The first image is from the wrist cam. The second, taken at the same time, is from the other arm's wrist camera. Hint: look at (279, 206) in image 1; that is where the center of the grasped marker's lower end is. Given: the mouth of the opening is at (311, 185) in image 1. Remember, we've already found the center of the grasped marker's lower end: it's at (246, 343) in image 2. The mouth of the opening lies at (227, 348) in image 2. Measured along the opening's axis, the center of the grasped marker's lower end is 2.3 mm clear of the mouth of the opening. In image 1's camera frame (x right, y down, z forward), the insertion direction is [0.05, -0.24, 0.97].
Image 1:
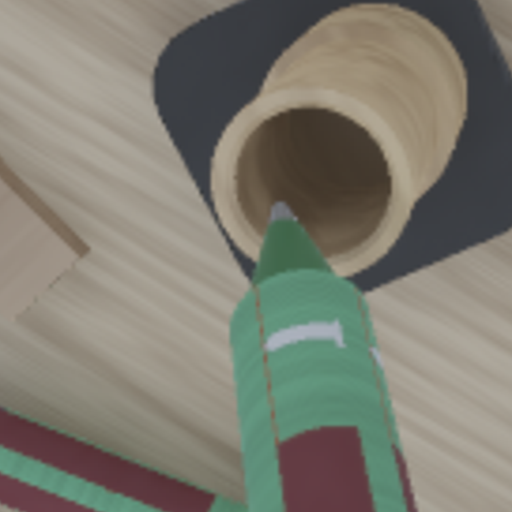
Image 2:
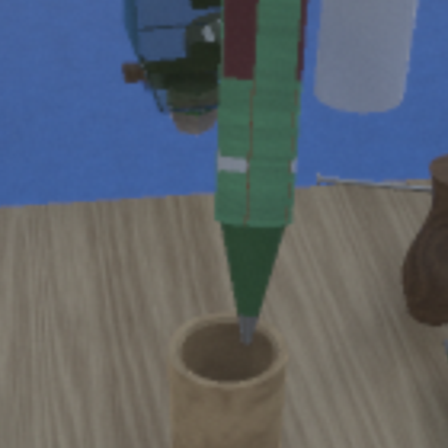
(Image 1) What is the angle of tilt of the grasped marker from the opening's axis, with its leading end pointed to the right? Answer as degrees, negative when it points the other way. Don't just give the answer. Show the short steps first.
Leading end at (279, 206)
30 mm back along its center line: (308, 369)
If it were straight, that would be at (214, 294)
The difference has a component of 84.2 px to the right
At about 10.05 px/mm, that's 84.2 / 10.05 = 8.4 mm
Its tail end leans asin(8.4 / 30) = 16° that way, so its leading end points to the left
=> -16
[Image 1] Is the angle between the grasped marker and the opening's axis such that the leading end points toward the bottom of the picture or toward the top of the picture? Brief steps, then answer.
Leading end at (279, 206)
30 mm back along its center line: (308, 369)
If it were straight, that would be at (214, 294)
The difference has a component of 83.9 px toward the bottom of the picture
At about 9.47 px/mm, that's 83.9 / 9.47 = 8.9 mm
Its tail end leans asin(8.9 / 30) = 17° that way, so its leading end points toward the top of the picture
=> Up
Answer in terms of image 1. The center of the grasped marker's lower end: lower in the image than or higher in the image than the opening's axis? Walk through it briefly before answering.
Leading end at (279, 206), opening at (311, 185)
Gap along the axis ≈ 2.3 mm
Pushed straight in, it lands at (283, 201)
Its miss has a component of 15.9 px toward the bottom of the picture
Scale that way ≈ 8.07 px/mm
Offset = 15.9 / 8.07 = 2.0 mm
=> Lower
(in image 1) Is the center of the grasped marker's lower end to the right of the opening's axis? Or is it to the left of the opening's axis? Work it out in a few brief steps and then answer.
Leading end at (279, 206), opening at (311, 185)
Gap along the axis ≈ 2.3 mm
Pushed straight in, it lands at (283, 201)
Its miss has a component of 27.9 px to the left
Scale that way ≈ 8.37 px/mm
Offset = 27.9 / 8.37 = 3.3 mm
=> Left
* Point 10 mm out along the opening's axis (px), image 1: (294, 209)
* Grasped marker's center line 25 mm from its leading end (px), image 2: (253, 209)
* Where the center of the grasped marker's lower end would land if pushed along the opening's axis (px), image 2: (246, 352)
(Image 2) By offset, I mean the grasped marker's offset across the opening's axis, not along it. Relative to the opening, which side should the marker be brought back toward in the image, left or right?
Left
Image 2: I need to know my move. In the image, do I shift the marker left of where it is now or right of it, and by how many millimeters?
Left of it, 3.7 mm
